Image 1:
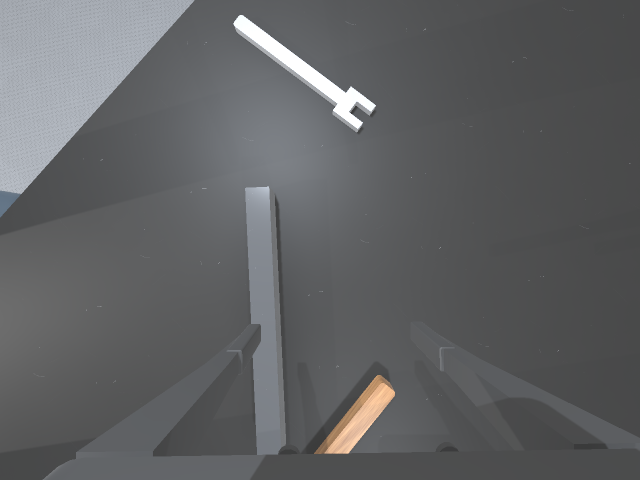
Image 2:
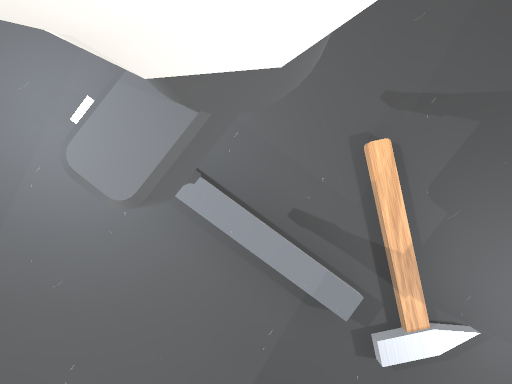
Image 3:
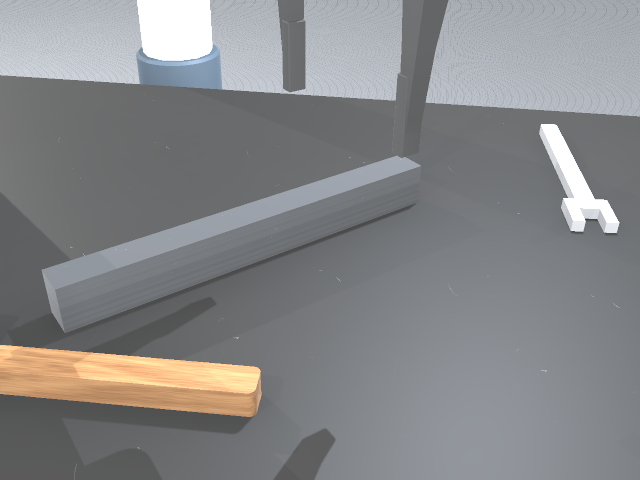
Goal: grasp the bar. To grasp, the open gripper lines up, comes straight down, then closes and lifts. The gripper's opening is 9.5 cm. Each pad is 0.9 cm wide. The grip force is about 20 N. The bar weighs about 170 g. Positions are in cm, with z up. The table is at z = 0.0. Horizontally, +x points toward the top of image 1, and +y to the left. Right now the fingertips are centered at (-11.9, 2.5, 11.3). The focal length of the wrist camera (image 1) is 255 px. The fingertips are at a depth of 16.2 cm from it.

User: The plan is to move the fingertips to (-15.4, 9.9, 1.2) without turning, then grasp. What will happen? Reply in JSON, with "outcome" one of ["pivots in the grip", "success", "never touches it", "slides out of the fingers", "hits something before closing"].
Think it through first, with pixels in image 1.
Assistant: Open fingertips: (210, 332) and (303, 331)
Their height above the table: 1.2 cm
Way in: clear.
The fingers overlap it by 1.8 cm from their tips.
Width at the pads: 2.2 cm
Once gripped, the pads press on it head-on.
Weight: about 170 g
Center of mass: (266, 321), 1.1 cm horizontally from the middle of where it's gripped
The pads can hold that.
Answer: {"outcome": "success"}

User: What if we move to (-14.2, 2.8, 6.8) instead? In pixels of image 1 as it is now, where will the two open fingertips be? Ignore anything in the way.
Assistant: (269, 341) and (386, 339)

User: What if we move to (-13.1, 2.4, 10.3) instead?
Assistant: (264, 345) and (406, 343)

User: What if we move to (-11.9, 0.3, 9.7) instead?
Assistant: (297, 325) and (433, 323)

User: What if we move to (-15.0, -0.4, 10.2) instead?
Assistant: (307, 373) and (447, 371)

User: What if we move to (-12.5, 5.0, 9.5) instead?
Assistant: (230, 332) and (365, 330)

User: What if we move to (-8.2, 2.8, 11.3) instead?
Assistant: (256, 275) and (405, 273)

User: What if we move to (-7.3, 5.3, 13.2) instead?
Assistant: (203, 262) and (372, 260)

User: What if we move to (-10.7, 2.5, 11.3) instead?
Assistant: (261, 314) and (410, 312)
